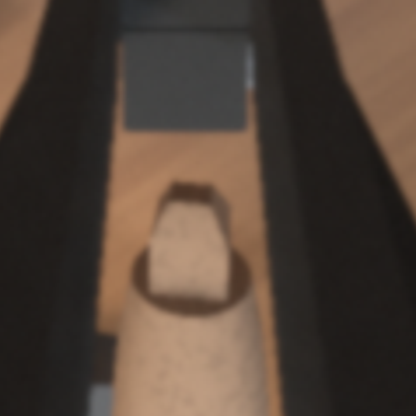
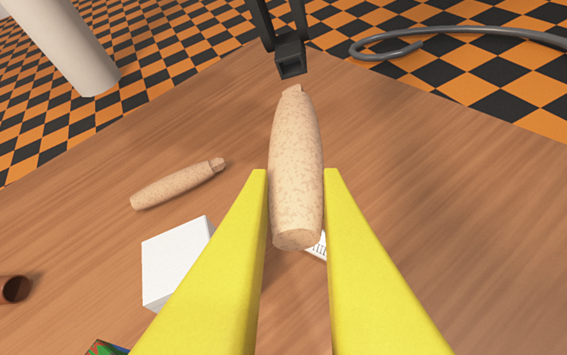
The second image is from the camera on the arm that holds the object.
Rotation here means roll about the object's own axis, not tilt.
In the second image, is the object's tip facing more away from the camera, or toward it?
Away
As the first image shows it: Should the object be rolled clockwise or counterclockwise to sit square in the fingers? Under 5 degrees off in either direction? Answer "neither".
Counterclockwise
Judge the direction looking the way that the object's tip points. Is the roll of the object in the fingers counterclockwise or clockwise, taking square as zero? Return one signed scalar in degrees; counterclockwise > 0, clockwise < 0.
+23
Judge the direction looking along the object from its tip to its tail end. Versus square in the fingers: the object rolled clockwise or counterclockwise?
Clockwise
